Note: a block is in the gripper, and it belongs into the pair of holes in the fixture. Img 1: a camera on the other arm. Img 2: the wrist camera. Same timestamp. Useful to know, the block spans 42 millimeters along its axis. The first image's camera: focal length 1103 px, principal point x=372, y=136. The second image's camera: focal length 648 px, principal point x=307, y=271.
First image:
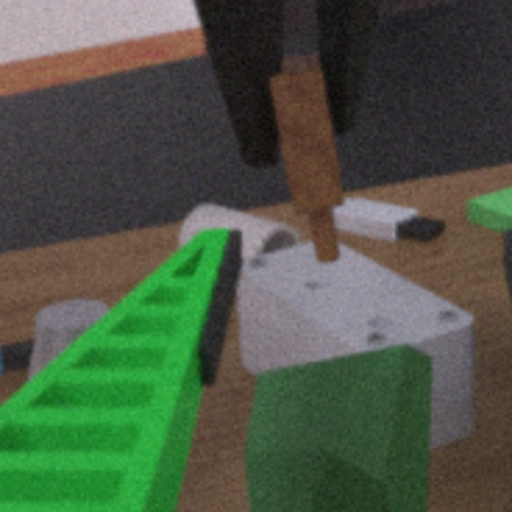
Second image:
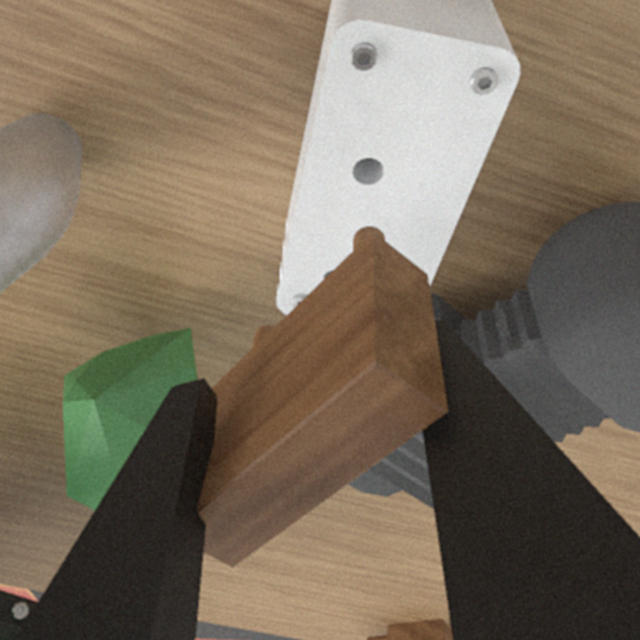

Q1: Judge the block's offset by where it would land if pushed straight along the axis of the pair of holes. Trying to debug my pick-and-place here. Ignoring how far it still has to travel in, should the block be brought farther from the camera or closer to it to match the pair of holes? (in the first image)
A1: Farther
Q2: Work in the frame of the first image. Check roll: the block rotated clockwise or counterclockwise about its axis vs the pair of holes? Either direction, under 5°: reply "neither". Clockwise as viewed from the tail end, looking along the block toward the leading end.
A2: clockwise
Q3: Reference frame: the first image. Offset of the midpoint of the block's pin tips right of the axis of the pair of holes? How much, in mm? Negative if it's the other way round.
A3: -4.3
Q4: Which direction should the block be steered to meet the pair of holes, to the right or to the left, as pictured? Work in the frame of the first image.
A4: It should be steered to the right.
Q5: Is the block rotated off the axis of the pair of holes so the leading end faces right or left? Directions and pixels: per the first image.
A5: right
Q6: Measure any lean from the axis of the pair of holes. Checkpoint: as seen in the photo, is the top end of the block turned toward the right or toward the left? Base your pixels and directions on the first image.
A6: left
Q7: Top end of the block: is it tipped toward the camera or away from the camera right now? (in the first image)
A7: away
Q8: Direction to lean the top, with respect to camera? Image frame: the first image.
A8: Toward the camera.
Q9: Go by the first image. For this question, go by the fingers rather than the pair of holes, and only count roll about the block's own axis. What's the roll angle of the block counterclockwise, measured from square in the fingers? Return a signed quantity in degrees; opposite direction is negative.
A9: 30
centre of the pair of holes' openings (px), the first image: x=347, y=303
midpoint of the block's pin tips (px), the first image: x=326, y=244
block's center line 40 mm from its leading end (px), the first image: x=296, y=74
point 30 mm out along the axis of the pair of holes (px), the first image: x=342, y=183
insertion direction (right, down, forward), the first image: [0.03, 0.96, 0.27]
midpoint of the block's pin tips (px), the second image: x=316, y=289
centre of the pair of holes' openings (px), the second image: x=351, y=229
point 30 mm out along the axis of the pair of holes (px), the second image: x=350, y=344
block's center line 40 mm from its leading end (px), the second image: x=295, y=466
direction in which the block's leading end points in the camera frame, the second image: [0.08, -0.53, 0.84]
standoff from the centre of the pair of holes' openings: 16.8 mm
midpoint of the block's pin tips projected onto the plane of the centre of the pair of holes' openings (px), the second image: x=320, y=230
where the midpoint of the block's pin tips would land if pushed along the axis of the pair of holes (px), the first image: x=329, y=311
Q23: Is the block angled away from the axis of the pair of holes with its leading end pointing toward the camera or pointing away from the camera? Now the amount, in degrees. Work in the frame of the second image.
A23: away, 10°
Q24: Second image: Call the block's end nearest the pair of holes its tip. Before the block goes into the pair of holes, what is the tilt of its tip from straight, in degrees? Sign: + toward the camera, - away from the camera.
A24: -10°
